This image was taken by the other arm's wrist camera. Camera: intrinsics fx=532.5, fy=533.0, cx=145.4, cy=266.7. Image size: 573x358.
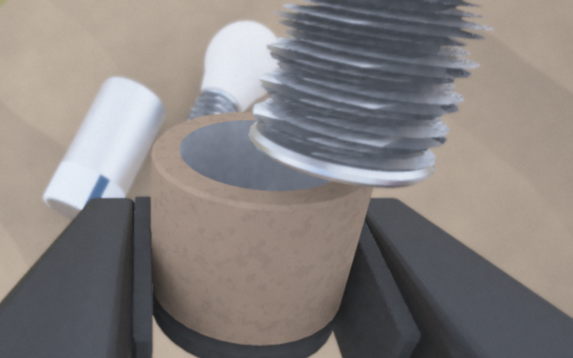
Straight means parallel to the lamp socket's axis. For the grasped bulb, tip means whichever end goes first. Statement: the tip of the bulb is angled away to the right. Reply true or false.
false
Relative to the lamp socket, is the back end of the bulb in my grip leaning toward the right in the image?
Yes
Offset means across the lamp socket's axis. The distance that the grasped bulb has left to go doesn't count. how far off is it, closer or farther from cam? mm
closer, 8.0 mm
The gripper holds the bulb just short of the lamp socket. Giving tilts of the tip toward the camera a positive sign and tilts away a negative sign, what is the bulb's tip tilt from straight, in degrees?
+7°
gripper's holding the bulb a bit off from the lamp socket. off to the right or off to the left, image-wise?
to the right
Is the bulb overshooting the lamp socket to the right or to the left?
right
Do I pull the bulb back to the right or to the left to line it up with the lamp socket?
left
